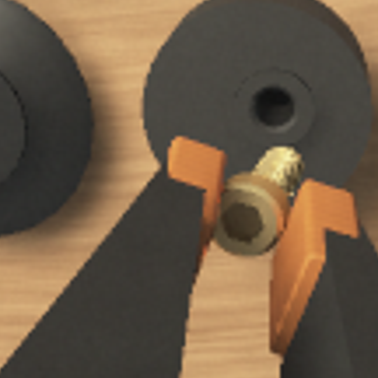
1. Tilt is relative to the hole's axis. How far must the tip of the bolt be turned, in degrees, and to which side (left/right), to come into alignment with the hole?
8.5 degrees, left
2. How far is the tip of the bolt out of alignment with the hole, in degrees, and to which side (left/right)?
8.5 degrees, right
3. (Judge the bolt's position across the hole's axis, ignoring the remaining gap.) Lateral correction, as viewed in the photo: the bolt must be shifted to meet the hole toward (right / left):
Left
